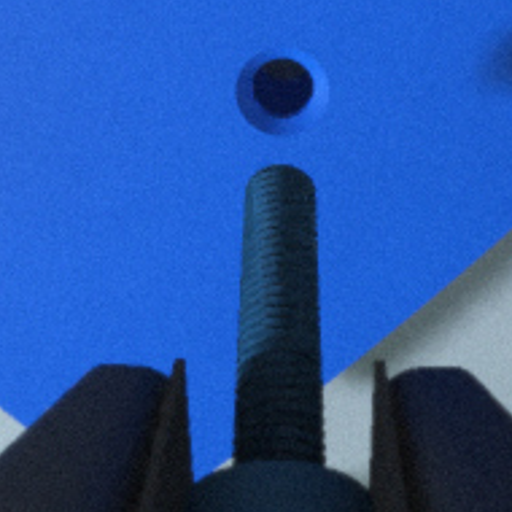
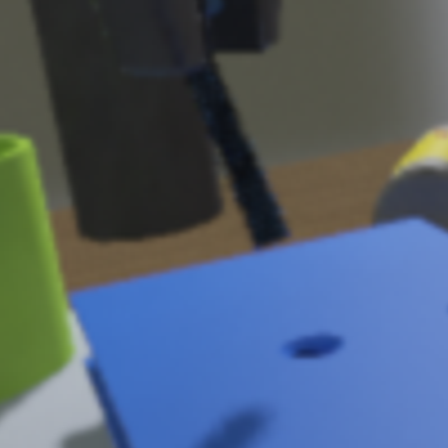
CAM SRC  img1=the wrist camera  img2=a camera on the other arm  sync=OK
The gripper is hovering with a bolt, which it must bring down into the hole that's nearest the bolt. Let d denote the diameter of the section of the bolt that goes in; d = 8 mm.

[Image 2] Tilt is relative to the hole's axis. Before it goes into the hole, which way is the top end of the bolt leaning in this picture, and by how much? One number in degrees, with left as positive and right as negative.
14°
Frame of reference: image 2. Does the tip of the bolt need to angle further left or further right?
Further left
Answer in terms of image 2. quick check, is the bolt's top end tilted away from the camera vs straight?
yes
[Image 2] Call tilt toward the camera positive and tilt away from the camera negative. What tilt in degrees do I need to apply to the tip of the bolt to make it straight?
-8°
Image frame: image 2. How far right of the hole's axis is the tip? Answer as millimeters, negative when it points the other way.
-4.3
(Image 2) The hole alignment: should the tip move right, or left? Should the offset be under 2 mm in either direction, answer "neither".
right
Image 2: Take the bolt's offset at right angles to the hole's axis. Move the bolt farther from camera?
No
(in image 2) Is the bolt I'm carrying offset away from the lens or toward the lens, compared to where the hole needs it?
It's offset away from the lens.
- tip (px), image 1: [280, 189]
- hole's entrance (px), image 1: [282, 92]
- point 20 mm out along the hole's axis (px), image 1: [278, 150]
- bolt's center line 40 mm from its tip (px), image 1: [278, 505]
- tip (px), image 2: [272, 242]
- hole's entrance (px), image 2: [312, 346]
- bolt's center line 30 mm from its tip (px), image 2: [206, 82]
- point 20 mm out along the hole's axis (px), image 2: [297, 240]
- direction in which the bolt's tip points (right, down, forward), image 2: [0.38, 0.91, 0.19]
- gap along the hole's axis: 19.7 mm
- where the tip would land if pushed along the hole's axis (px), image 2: [288, 345]
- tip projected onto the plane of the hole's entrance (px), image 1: [284, 127]
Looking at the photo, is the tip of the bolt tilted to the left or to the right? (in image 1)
To the left.
